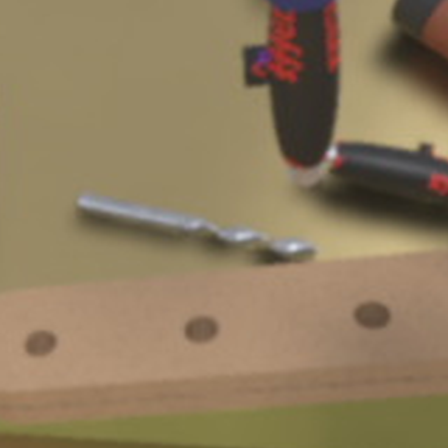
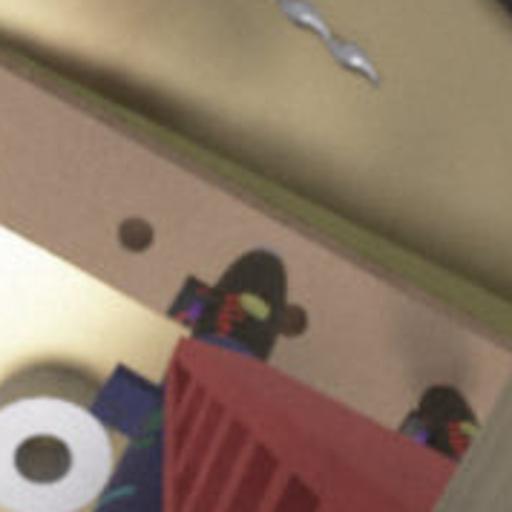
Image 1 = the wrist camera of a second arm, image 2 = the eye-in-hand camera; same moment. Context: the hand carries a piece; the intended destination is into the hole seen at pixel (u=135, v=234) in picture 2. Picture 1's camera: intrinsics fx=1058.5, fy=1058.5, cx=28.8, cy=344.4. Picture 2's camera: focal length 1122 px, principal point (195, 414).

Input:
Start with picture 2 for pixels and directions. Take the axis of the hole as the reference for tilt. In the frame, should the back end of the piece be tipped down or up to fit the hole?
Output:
up
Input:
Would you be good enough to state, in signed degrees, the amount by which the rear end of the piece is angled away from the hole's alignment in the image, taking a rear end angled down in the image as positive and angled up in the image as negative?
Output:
+6°
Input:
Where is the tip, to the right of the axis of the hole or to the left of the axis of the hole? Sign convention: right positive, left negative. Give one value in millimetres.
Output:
26.7
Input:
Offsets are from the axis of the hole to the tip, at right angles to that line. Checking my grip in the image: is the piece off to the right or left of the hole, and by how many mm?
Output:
Right, 26.7 mm
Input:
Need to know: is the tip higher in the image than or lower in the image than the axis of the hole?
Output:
higher
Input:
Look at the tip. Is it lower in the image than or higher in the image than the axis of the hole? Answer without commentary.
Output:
higher
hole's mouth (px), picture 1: (201, 329)
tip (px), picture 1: (305, 173)
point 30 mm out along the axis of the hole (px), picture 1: (188, 231)
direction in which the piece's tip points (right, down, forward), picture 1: [0.23, 0.49, 0.84]
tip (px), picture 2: (265, 261)
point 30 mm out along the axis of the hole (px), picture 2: (104, 273)
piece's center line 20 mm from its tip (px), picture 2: (247, 304)
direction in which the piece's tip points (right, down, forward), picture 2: [0.19, -0.45, 0.87]
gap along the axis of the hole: 27.3 mm
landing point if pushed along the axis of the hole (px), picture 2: (275, 227)
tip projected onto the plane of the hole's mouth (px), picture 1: (305, 265)
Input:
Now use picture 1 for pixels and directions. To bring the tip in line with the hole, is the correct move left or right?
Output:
left
